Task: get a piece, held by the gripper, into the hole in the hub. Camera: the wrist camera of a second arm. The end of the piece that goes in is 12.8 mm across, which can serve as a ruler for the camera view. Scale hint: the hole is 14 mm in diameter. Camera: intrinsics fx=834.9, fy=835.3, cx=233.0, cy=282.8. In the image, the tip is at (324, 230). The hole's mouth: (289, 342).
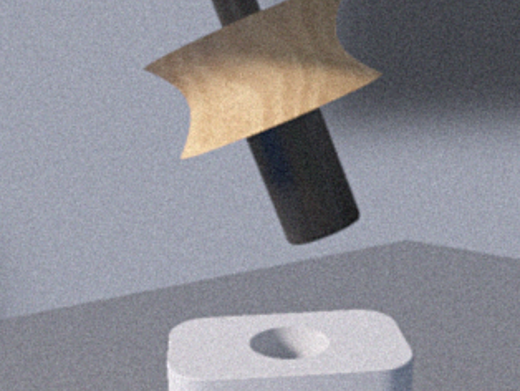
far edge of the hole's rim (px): (289, 326)
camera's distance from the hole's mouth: 14.6 cm
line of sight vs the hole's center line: 66°
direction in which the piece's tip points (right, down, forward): [0.38, 0.90, 0.21]
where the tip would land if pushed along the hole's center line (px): (325, 345)
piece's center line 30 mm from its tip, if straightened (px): (323, 39)

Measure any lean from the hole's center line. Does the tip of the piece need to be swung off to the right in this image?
No.

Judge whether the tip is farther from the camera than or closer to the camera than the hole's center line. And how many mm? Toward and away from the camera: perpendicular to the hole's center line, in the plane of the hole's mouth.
closer, 1.3 mm

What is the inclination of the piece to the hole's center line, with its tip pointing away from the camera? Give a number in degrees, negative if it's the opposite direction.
-5
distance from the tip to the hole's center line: 6.4 mm
